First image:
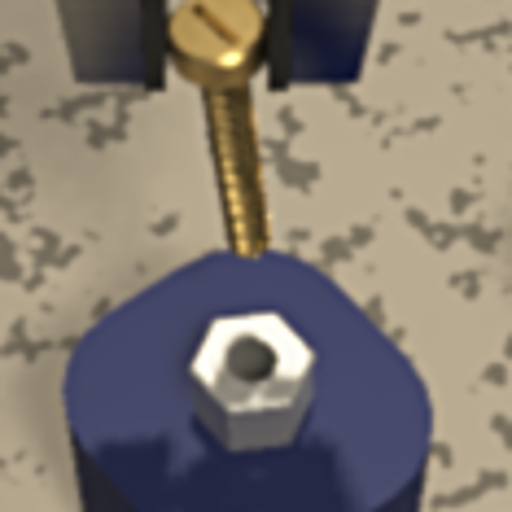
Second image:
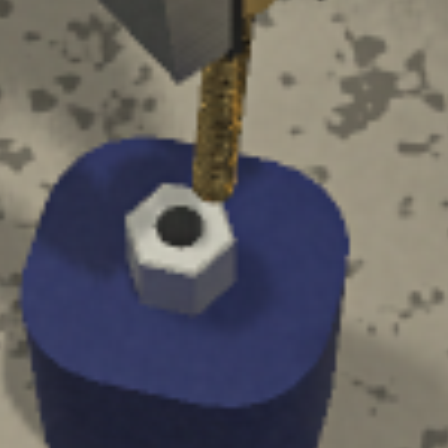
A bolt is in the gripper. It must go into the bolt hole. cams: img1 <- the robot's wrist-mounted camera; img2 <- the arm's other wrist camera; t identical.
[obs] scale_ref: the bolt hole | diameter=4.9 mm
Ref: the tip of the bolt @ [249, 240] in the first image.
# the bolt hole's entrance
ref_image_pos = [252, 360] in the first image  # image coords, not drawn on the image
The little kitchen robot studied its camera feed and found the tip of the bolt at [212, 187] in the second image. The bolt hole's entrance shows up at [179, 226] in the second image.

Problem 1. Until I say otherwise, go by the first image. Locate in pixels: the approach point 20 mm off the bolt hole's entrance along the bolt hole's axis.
[251, 231]

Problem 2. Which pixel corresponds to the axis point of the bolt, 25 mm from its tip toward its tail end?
[220, 55]

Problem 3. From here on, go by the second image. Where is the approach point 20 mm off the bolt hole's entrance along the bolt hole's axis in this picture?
[176, 93]

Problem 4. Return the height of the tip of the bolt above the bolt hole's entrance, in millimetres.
11.6 mm

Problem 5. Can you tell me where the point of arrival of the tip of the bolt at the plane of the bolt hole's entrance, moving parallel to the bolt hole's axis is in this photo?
[212, 259]

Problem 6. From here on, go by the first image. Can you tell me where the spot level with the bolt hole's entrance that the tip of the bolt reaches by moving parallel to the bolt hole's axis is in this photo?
[250, 313]

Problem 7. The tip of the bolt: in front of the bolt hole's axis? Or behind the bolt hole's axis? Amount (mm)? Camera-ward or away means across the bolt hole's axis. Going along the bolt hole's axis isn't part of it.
Behind, 5.0 mm

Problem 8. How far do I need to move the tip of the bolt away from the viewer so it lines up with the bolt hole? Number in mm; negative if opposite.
-5.0

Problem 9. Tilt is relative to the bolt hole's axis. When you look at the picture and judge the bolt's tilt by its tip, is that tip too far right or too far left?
The tip is too far right.

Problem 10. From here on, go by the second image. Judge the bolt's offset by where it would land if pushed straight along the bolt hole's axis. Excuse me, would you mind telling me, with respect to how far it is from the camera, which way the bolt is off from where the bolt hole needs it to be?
Too near the camera

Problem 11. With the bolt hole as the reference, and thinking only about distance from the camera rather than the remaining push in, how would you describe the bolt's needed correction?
Further from the camera

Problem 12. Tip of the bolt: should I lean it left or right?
Right.
